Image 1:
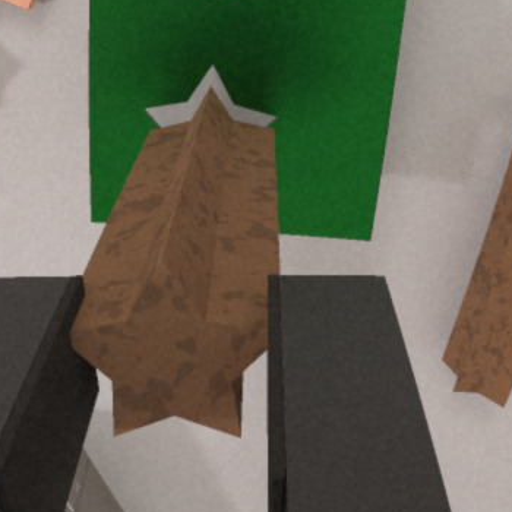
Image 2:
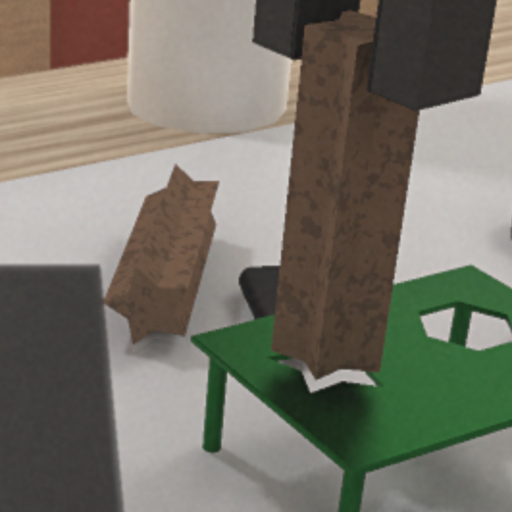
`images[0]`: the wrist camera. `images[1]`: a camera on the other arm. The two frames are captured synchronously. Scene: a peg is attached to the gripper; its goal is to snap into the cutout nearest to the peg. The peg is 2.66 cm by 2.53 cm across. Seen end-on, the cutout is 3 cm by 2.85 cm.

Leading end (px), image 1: (212, 147)
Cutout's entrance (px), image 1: (208, 133)
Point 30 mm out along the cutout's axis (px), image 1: (197, 181)
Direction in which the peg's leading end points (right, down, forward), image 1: [0.00, -0.53, 0.85]
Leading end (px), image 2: (328, 353)
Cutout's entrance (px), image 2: (330, 362)
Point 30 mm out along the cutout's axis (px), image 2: (344, 254)
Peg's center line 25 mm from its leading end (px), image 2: (340, 262)
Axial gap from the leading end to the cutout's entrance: 4 mm
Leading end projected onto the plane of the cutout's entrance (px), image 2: (326, 366)
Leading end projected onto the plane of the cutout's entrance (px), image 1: (213, 142)

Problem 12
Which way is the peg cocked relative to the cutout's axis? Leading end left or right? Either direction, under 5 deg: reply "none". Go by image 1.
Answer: none

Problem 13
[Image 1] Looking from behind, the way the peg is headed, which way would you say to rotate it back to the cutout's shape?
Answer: Clockwise.

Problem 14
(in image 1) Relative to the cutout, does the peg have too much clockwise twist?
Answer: No.

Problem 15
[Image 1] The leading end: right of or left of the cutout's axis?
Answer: Right

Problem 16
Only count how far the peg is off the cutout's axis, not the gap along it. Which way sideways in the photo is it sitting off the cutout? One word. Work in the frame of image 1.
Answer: right

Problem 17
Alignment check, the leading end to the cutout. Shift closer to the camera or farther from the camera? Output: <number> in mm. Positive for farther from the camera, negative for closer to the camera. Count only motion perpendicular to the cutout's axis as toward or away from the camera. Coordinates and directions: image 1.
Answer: -2

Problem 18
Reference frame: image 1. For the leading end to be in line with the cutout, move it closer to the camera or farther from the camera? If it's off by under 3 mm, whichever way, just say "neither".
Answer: neither

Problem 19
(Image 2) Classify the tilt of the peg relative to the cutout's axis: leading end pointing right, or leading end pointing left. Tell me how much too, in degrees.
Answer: 0 deg
